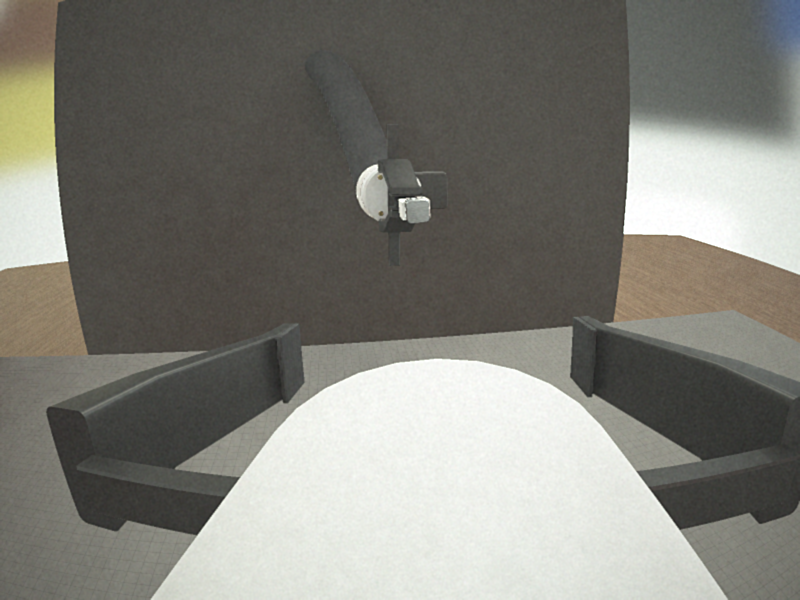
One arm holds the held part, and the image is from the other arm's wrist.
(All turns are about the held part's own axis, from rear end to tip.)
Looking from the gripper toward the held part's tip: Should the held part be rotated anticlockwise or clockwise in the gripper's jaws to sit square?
Anticlockwise
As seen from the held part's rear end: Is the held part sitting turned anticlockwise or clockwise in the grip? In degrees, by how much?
4 degrees clockwise
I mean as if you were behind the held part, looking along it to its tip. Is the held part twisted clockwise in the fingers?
Yes
